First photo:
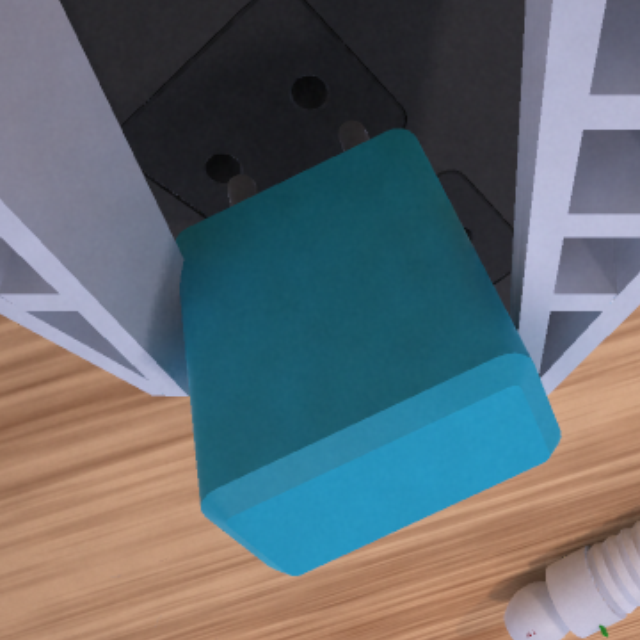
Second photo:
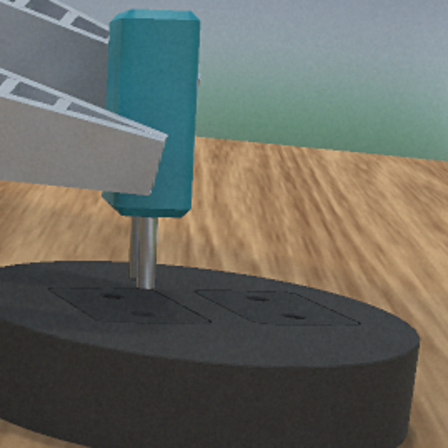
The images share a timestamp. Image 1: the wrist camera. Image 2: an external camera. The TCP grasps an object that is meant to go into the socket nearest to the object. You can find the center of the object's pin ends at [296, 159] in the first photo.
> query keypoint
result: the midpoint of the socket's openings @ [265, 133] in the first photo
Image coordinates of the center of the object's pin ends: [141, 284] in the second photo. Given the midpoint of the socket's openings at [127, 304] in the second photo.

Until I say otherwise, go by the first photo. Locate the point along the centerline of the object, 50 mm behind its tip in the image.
[364, 382]

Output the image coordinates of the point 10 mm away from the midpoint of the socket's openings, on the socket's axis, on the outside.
[271, 170]

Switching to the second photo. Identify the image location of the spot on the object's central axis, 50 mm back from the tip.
[150, 77]

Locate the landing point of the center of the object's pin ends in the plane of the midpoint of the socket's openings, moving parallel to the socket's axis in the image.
[139, 303]

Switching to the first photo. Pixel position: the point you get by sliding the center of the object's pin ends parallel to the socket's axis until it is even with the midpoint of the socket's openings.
[292, 141]

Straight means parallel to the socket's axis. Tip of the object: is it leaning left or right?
Left.

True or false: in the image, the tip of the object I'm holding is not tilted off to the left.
False

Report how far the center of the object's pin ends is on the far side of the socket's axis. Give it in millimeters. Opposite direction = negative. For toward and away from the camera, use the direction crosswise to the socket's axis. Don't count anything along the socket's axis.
+2.0

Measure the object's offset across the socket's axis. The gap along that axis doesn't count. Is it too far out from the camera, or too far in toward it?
Too far out from the camera, 2.0 mm.

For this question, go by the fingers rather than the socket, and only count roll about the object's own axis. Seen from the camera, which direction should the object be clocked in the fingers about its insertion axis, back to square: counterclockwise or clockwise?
clockwise

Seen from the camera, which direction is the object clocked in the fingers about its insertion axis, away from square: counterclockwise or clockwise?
counterclockwise

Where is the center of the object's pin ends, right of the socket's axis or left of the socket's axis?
right

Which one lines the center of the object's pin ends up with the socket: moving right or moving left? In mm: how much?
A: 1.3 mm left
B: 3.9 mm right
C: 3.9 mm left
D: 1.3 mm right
C

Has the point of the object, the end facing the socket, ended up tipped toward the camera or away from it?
Away from it

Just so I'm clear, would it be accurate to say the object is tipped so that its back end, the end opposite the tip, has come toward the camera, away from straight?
Yes

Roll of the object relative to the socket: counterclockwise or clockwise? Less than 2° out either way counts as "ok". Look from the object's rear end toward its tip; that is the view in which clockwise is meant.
clockwise
